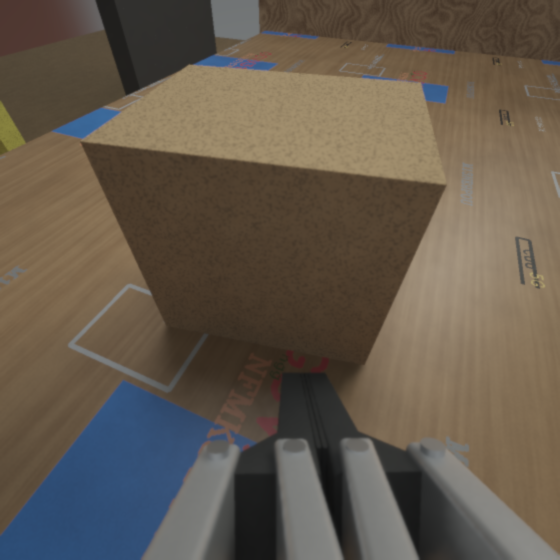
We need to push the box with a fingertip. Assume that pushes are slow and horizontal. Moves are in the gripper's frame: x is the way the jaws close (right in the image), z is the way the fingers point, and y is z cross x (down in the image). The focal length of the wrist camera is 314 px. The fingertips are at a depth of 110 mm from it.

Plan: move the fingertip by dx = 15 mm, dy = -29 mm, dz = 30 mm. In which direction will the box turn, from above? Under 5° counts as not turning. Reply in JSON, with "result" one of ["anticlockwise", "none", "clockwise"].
{"result": "anticlockwise"}
